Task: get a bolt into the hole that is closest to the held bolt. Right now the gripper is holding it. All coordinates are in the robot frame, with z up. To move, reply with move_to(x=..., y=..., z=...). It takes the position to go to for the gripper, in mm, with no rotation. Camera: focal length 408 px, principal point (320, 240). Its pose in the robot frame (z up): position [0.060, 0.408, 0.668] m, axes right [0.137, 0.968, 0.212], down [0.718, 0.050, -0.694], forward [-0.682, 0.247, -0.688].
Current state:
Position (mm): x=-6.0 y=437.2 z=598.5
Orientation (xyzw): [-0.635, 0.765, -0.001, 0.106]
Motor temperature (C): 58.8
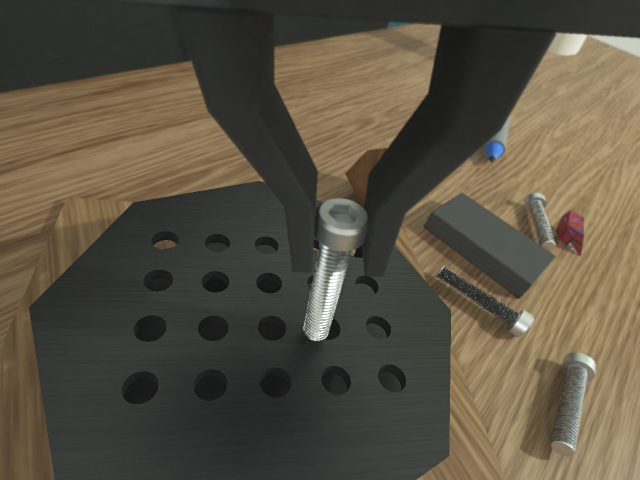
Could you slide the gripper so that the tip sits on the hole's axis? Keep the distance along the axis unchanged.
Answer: move_to(x=-9.0, y=441.9, z=598.5)
